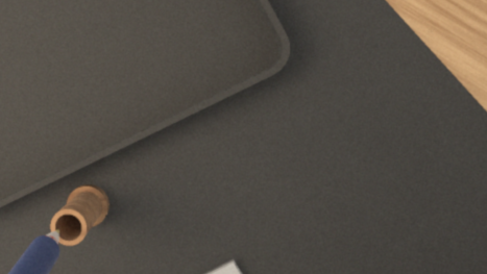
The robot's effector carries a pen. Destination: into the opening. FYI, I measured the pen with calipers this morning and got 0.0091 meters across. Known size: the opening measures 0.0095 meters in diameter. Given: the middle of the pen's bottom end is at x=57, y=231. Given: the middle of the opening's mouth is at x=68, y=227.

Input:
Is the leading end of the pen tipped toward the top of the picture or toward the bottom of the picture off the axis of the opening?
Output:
up
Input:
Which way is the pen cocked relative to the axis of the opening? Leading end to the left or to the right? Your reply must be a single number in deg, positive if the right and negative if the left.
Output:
0.7
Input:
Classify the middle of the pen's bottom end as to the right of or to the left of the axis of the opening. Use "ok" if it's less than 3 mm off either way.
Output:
ok
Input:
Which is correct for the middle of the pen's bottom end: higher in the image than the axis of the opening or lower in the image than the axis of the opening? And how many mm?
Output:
2 mm higher
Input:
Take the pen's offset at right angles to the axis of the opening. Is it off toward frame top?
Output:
Yes
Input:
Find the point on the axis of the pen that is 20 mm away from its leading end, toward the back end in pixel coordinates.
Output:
x=44, y=250
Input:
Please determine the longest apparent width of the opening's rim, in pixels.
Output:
28
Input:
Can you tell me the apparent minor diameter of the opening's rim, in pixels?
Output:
26
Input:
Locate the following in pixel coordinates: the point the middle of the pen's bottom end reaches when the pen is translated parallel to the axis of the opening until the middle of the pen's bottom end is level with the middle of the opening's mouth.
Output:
x=66, y=222
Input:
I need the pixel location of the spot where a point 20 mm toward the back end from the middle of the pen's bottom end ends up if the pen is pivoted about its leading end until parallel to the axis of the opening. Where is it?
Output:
x=45, y=244
